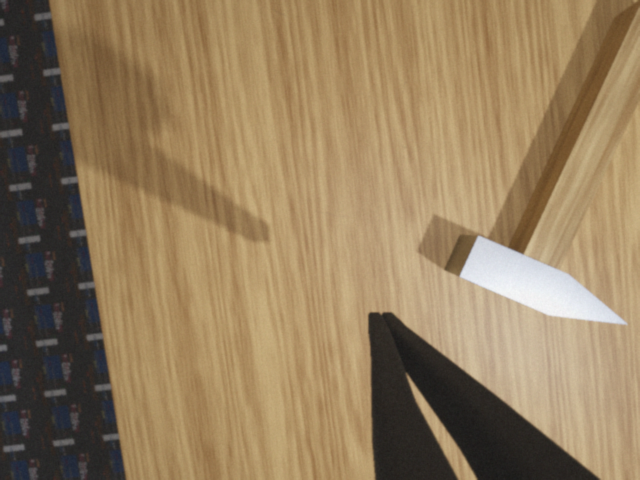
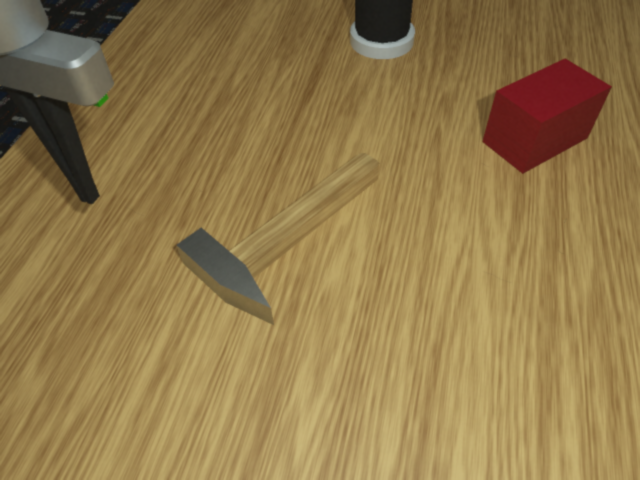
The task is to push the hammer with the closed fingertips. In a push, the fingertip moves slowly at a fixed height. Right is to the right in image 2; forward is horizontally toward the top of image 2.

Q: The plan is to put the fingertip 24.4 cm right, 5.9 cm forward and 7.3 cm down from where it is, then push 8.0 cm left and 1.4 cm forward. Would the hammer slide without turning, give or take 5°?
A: No.
